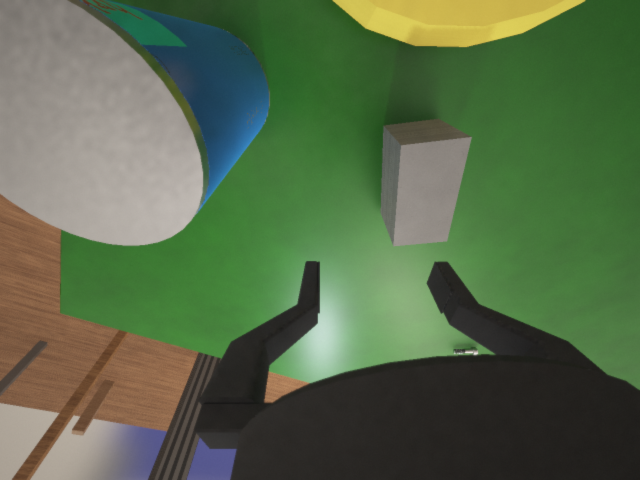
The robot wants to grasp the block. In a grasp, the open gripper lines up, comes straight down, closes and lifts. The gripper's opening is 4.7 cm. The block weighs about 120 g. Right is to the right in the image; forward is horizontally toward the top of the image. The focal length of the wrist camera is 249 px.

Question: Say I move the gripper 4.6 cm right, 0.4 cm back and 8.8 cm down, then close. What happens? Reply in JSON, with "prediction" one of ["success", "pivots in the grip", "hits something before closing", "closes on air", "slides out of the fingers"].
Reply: {"prediction": "success"}

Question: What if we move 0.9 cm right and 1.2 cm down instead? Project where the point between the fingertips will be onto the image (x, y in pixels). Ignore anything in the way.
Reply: (389, 254)

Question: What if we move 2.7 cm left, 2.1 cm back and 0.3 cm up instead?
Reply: (312, 309)

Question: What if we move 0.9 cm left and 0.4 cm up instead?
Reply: (355, 279)

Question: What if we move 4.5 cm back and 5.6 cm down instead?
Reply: (352, 262)
